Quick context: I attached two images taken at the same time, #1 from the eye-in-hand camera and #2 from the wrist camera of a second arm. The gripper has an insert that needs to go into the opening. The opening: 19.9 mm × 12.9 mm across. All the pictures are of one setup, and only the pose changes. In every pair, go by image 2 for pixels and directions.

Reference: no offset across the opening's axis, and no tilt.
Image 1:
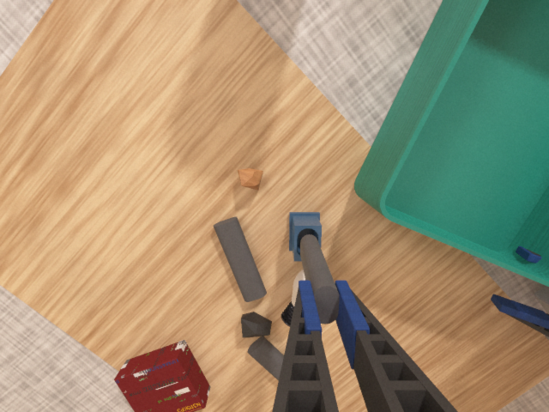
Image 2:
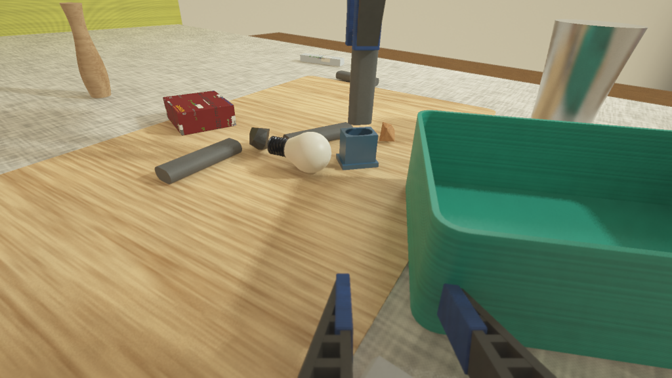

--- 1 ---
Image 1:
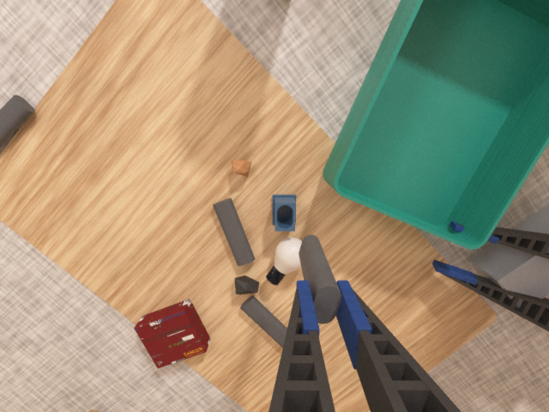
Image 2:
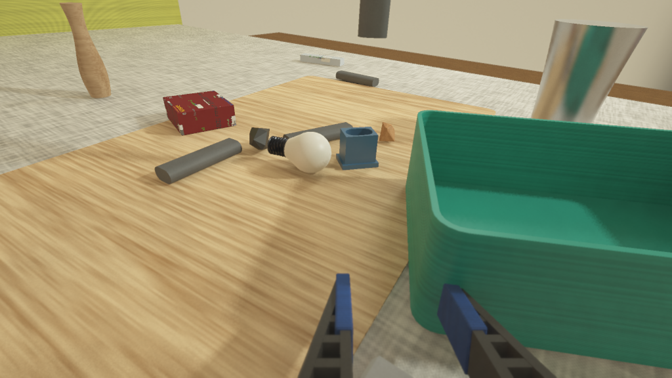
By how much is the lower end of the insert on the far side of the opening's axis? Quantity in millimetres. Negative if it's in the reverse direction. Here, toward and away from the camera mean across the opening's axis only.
-12

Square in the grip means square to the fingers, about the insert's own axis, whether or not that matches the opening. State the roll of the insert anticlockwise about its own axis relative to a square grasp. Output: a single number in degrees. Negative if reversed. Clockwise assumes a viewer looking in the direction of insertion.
-15.1
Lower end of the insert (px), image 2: [372, 36]
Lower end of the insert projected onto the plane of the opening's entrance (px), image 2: [363, 138]
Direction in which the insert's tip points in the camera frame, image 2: [-0.04, 0.85, 0.52]

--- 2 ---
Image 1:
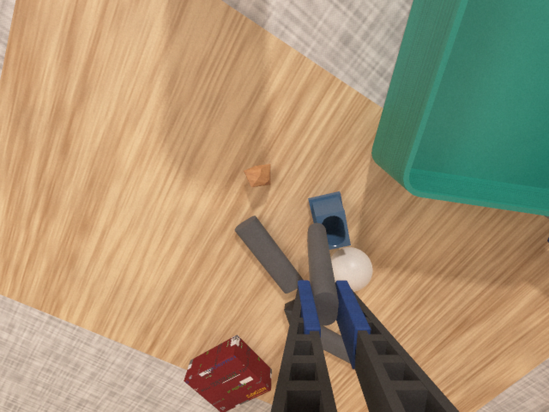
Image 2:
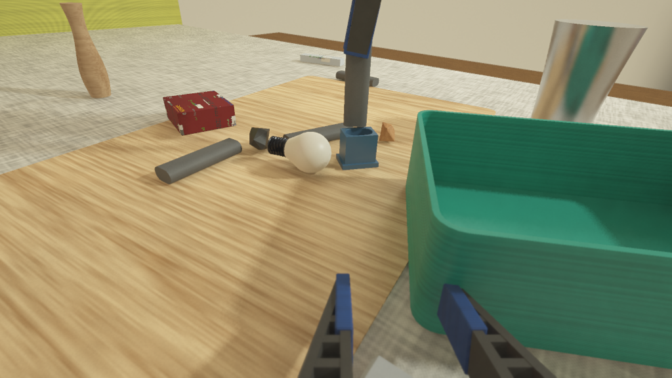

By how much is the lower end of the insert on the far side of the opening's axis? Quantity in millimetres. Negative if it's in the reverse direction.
10

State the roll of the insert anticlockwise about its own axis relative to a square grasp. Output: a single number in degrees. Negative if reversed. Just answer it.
0.1
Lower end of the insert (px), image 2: [354, 124]
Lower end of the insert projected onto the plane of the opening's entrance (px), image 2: [354, 126]
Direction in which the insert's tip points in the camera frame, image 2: [-0.03, 0.88, 0.48]

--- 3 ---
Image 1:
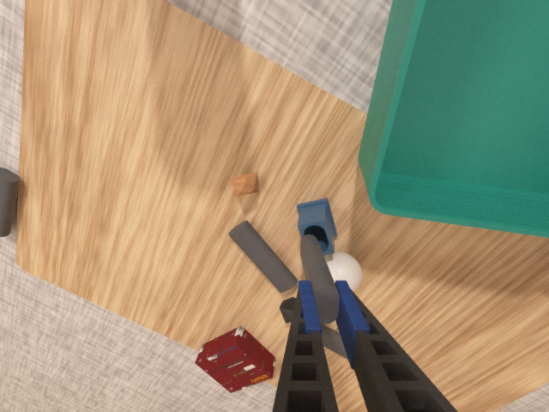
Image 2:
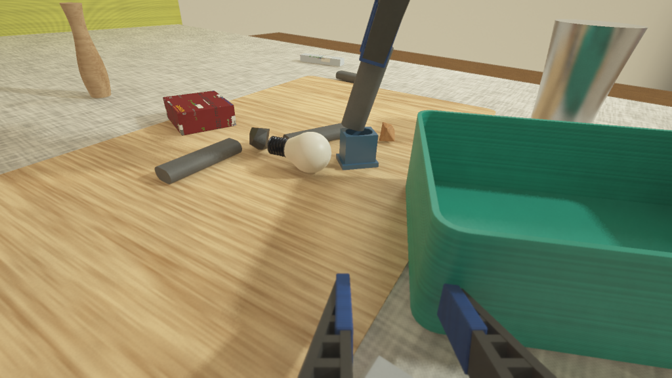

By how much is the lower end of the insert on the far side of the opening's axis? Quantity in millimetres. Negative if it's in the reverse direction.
4

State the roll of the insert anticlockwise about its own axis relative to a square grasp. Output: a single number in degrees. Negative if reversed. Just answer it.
0.0
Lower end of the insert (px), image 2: [352, 126]
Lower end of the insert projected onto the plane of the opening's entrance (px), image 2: [352, 129]
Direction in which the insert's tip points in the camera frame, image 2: [-0.26, 0.72, 0.64]
